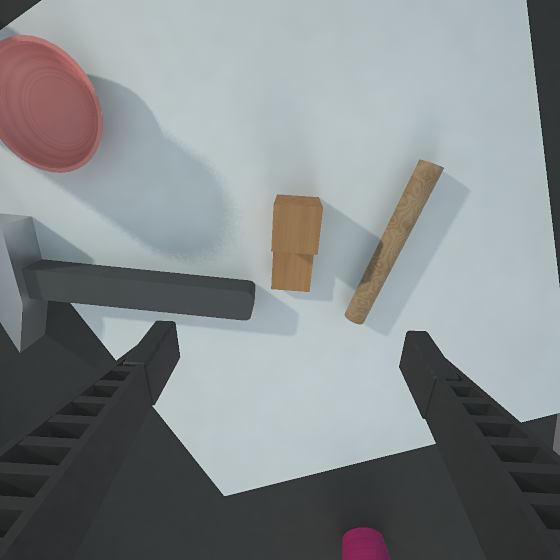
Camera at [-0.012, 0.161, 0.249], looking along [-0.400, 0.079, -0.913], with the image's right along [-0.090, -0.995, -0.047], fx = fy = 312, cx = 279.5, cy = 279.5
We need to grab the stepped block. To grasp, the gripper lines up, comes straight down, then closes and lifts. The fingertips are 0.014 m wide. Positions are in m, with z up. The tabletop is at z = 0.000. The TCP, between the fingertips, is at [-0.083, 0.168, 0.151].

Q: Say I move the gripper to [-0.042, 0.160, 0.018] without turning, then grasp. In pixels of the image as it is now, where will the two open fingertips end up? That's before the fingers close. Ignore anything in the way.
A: [240, 184] and [359, 187]

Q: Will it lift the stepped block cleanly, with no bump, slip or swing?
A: No

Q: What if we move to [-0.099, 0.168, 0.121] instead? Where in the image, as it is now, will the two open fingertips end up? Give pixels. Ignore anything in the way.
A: [206, 333] and [380, 340]

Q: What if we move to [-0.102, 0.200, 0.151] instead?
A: [114, 382] and [318, 391]

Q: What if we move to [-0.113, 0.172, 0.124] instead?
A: [202, 359] and [372, 367]

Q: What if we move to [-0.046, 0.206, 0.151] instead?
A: [48, 257] and [293, 265]
